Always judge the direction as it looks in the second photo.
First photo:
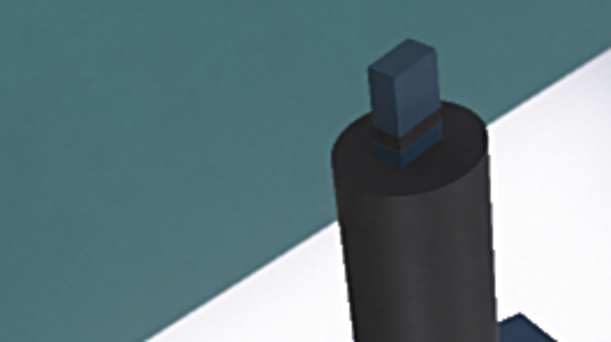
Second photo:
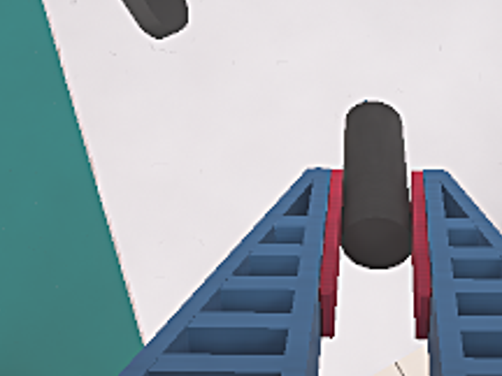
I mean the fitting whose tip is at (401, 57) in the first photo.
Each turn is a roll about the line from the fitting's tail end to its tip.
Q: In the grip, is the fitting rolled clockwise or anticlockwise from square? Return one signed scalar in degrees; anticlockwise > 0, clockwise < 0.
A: -13
